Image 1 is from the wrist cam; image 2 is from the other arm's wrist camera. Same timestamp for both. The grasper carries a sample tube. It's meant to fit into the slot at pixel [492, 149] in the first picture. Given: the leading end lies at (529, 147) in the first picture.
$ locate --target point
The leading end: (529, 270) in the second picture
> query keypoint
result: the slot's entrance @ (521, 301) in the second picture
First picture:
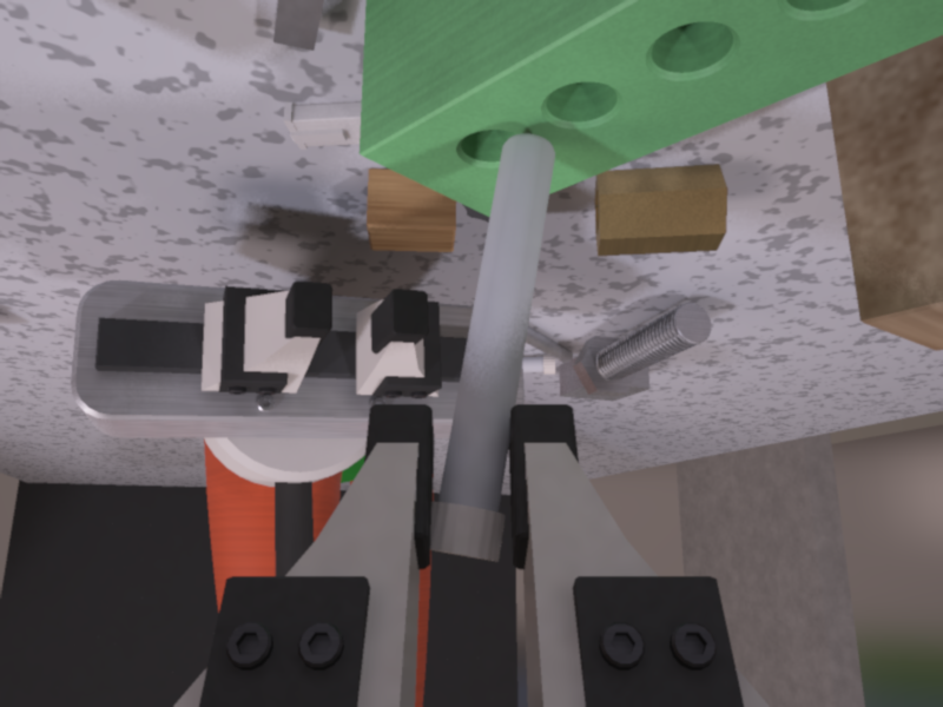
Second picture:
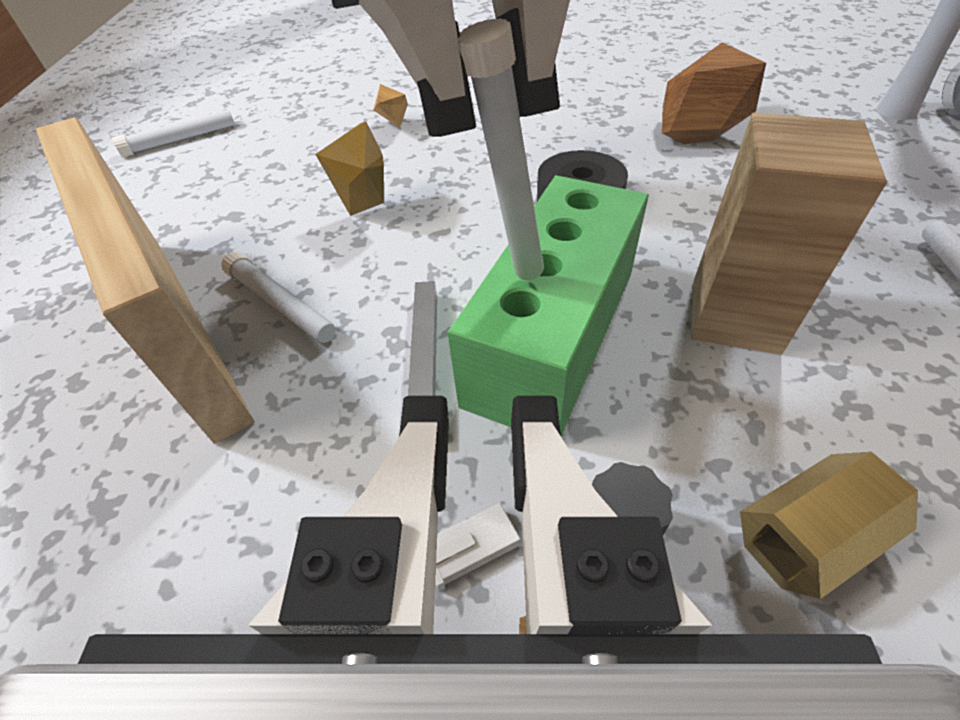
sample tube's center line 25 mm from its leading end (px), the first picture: (507, 275)
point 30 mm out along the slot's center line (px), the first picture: (494, 298)
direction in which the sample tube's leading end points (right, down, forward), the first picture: [0.17, -0.95, 0.27]
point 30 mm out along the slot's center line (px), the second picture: (522, 221)
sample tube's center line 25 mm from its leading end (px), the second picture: (517, 207)
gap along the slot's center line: 4.3 mm
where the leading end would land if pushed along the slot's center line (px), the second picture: (529, 280)
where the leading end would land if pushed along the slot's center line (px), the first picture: (529, 126)
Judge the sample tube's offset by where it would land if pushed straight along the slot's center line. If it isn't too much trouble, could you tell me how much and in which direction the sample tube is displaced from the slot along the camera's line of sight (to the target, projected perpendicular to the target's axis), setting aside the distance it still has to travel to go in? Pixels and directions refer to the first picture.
7.6 mm toward the camera
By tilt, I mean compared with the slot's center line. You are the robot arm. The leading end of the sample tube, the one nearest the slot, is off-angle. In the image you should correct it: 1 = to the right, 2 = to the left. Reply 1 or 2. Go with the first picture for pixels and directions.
2
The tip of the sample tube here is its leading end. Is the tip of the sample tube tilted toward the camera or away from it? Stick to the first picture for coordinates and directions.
away
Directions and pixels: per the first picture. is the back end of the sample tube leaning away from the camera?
no
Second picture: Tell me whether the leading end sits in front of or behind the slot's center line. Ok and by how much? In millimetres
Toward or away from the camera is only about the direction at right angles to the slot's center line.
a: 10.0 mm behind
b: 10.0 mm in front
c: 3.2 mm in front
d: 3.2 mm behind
a
